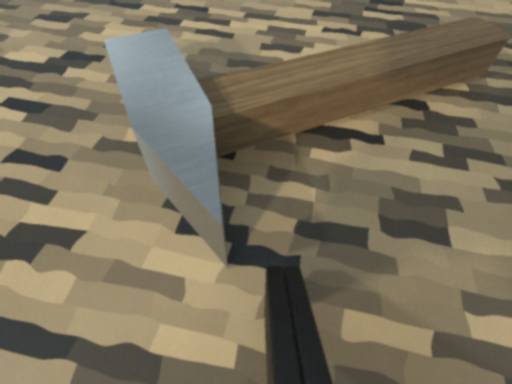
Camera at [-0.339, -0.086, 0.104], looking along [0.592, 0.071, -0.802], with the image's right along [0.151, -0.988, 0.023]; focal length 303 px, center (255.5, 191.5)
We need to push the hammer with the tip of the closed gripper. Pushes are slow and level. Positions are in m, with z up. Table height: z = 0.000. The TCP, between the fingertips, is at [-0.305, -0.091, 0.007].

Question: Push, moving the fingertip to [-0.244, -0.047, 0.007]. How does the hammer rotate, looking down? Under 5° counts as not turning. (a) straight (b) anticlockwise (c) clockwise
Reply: c

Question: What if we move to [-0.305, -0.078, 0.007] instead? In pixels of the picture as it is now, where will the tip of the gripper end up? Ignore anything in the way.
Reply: [241, 283]

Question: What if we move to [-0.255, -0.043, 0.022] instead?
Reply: [174, 131]
